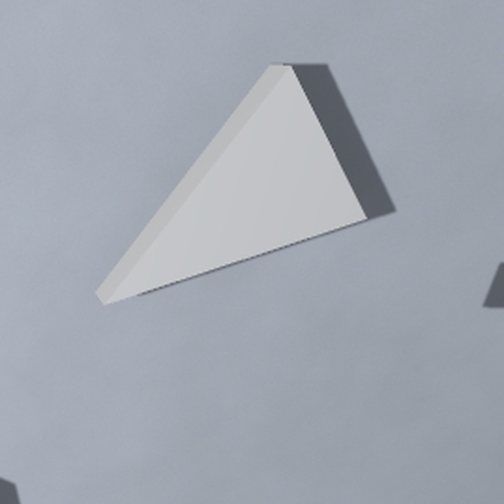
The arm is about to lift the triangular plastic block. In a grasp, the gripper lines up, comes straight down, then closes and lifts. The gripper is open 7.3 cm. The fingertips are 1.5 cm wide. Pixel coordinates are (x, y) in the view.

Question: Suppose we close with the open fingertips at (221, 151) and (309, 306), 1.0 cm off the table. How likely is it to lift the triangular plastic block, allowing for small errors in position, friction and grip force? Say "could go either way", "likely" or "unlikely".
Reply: unlikely
